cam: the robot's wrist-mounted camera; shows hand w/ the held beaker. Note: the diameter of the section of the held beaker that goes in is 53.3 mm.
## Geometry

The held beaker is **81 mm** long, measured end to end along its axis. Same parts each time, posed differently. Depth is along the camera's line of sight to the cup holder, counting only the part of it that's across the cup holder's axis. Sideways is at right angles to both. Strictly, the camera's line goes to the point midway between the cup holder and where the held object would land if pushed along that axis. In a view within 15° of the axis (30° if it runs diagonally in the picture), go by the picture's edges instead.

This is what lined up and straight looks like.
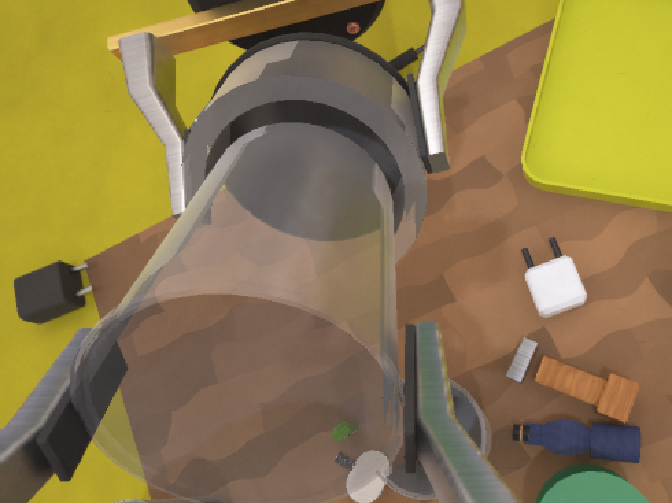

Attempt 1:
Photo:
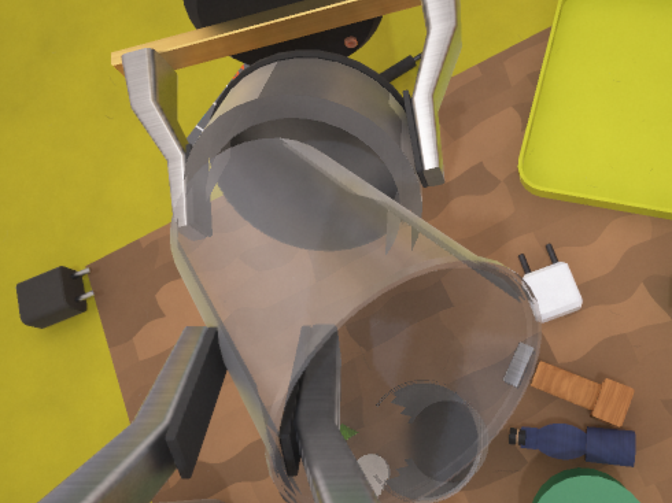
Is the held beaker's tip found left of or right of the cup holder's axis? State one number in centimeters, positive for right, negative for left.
-0.85

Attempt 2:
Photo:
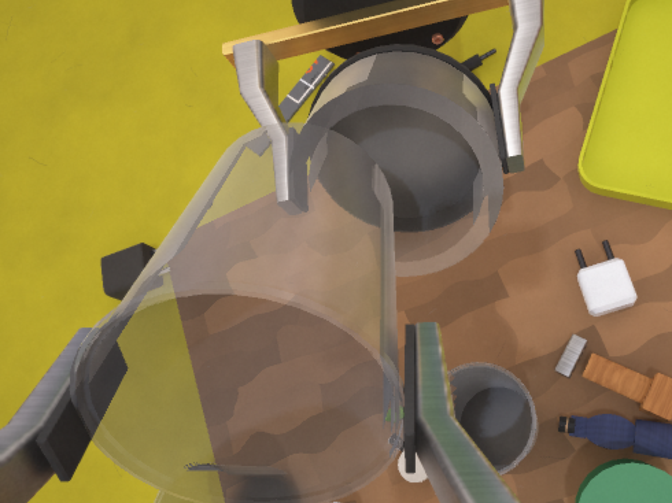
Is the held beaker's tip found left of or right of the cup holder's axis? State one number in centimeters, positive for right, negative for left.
-2.61

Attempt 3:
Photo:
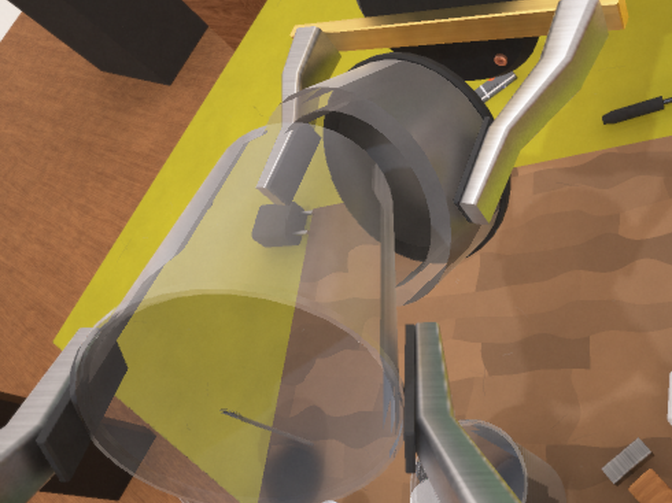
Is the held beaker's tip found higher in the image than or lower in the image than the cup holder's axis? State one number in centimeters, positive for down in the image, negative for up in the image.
-0.68

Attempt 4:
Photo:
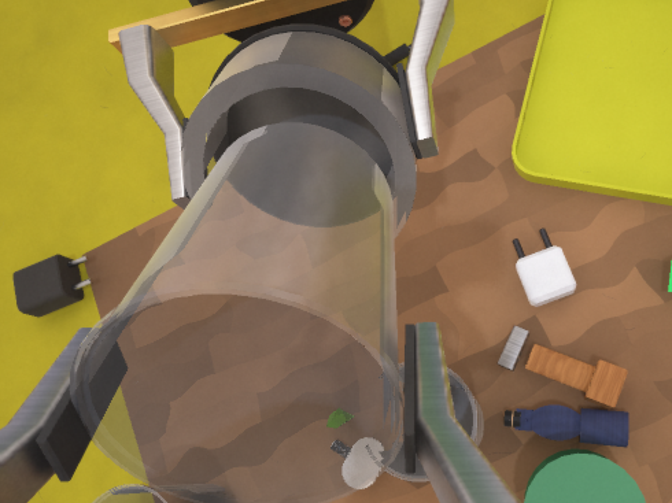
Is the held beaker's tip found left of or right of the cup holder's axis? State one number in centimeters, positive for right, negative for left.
0.28

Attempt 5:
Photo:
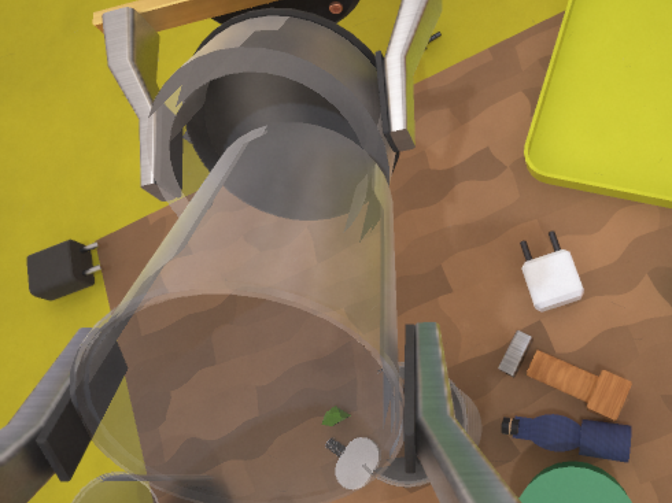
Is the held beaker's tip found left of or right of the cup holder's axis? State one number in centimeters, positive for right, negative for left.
1.33

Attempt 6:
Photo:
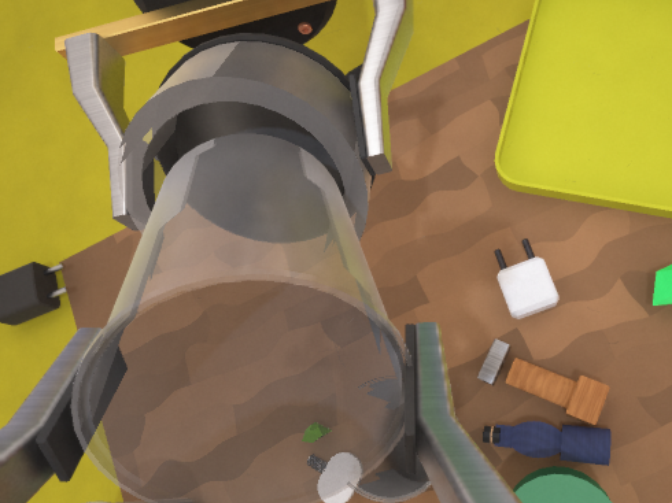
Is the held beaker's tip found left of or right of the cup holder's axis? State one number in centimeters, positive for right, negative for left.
0.46

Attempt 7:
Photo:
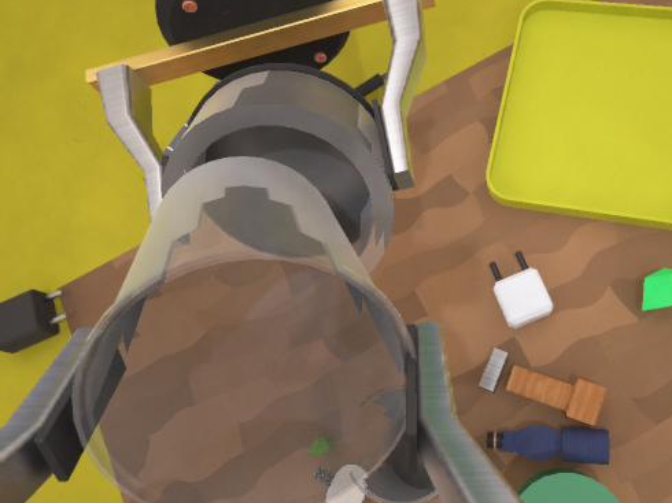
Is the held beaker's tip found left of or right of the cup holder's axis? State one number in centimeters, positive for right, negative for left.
-0.69
